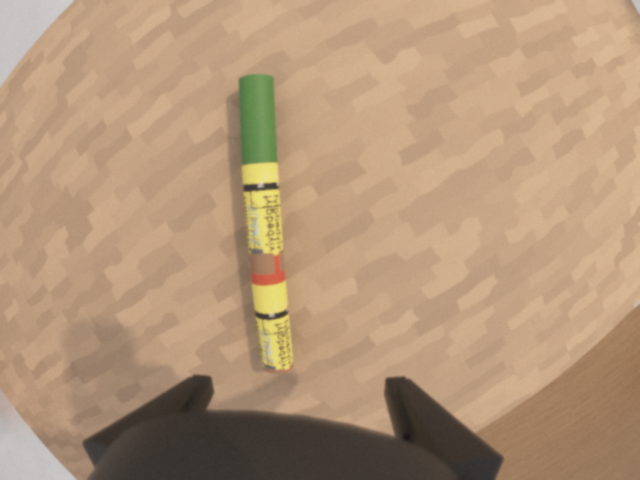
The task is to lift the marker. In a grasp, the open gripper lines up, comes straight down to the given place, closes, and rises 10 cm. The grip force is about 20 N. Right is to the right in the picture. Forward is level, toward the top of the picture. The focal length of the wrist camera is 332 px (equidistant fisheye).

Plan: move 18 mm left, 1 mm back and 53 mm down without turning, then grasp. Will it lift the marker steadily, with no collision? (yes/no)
yes

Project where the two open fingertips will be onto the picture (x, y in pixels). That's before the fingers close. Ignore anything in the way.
(211, 323) and (330, 325)

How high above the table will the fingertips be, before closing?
7 mm

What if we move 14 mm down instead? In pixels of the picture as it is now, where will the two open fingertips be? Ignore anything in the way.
(223, 364) and (378, 365)

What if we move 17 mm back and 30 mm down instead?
(237, 378) and (370, 379)
